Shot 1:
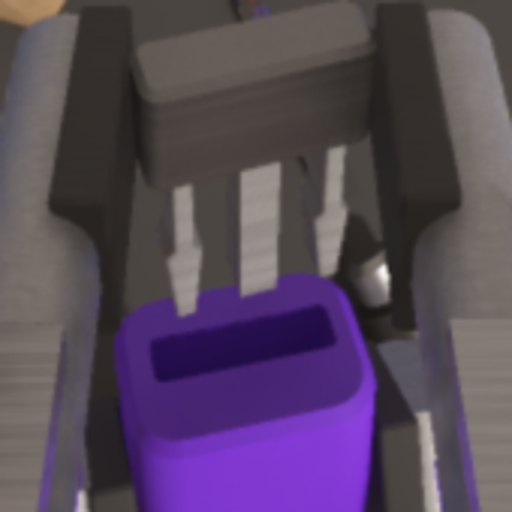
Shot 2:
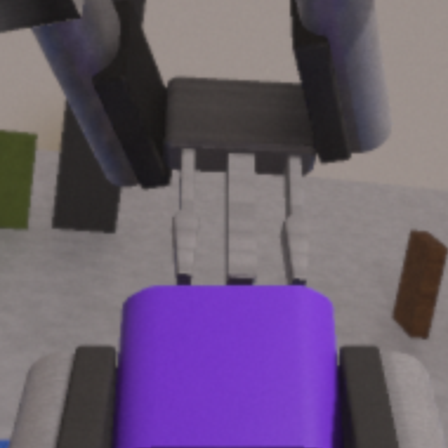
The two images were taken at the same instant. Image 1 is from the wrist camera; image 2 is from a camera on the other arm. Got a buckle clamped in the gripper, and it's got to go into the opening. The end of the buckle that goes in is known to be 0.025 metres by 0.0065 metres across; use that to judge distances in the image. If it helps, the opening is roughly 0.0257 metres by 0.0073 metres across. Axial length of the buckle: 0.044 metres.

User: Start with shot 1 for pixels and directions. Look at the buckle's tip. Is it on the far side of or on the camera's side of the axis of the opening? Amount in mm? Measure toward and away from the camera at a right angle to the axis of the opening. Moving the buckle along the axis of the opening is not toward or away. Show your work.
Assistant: Shot 1: leading end at [250, 273], opening at [242, 342]
Shot 2: leading end at [240, 285], opening at [229, 326]
Let g be the gap along the axis, d the offset away from shot 1's camera, and s the offset to the right in shot 1
s ≈ 1.3 mm
In shot 1 it looks 8.7 mm out along the axis: 0.6 g + 0.8 d = 8.7
In shot 2 it looks 7.0 mm out along the axis: 0.86 g - 0.51 d + 0.11 s = 7.0
Solving: g = 10.0 mm, d = 3.4 mm
Answer: far side, 3.4 mm

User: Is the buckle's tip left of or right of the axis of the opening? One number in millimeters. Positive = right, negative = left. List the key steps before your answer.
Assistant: Leading end at [250, 273], opening at [242, 342]
Gap along the axis ≈ 10.0 mm
Pushed straight in, it lands at [251, 321]
Its miss has a component of 9.0 px right
Scale that way ≈ 7.16 px/mm
Offset = 9.0 / 7.16 = 1.3 mm
Answer: 1.3

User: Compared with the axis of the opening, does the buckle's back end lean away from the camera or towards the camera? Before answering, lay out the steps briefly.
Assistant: If it were straight, the buckle would be seen about 39° from end-on
It's seen about 35° from end-on
Its back end leans 39 - 35 = 4° towards the camera, so its leading end points away from the camera
Answer: towards

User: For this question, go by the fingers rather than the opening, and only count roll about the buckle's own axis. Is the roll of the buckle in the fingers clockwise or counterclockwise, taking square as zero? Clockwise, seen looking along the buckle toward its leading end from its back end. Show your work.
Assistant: Across its leading end, its midline runs from [171, 295] to [327, 252]
Square in the fingers, that would run from [168, 274] to [333, 273]
So it's rolled about 18° counterclockwise
Answer: counterclockwise
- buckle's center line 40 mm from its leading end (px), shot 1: [253, 67]
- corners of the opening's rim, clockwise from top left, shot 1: [146, 339], [324, 302], [339, 345], [155, 384]
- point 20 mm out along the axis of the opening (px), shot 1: [241, 243]
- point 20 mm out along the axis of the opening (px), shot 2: [229, 229]
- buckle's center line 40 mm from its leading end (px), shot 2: [239, 107]
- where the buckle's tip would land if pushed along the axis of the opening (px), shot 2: [241, 335]

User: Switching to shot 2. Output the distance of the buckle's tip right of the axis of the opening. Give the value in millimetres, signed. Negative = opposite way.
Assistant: 1.9

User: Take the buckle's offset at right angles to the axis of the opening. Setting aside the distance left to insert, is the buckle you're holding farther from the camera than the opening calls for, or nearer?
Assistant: Farther

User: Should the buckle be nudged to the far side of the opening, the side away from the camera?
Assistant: No
